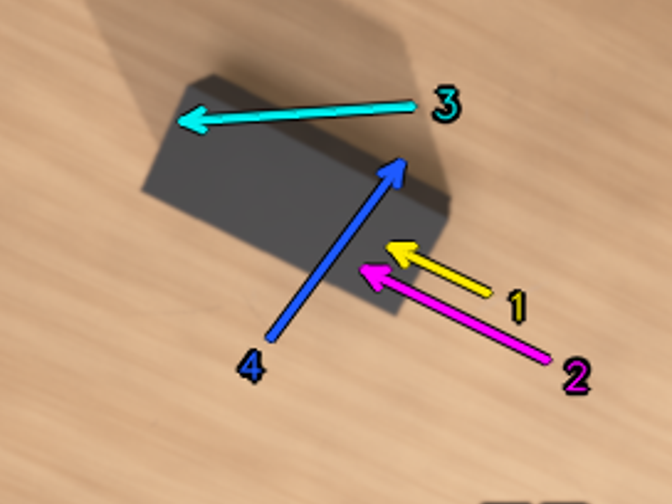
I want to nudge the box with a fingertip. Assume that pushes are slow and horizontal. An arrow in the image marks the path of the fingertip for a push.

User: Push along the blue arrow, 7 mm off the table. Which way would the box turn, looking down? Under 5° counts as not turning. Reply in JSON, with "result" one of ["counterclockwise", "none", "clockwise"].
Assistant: {"result": "counterclockwise"}
